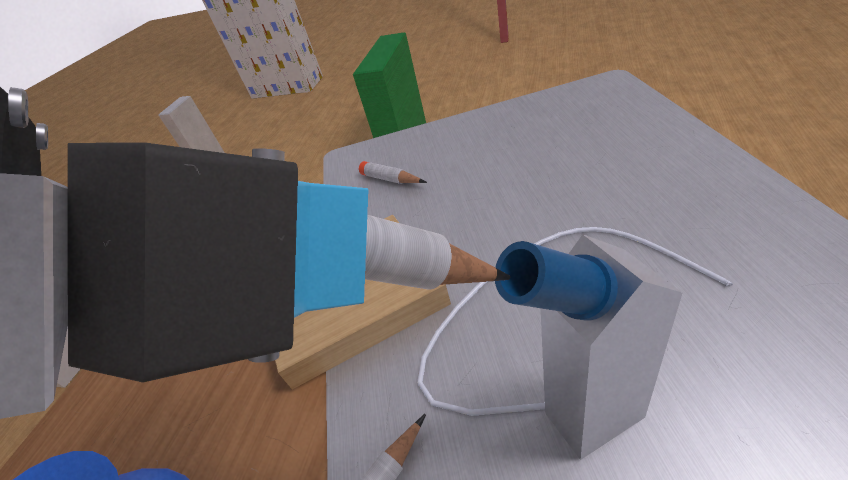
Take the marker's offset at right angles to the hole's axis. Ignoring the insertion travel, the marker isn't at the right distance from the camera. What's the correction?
Move it farther from the camera.
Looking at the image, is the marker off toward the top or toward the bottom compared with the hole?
It's off toward the bottom of the image.
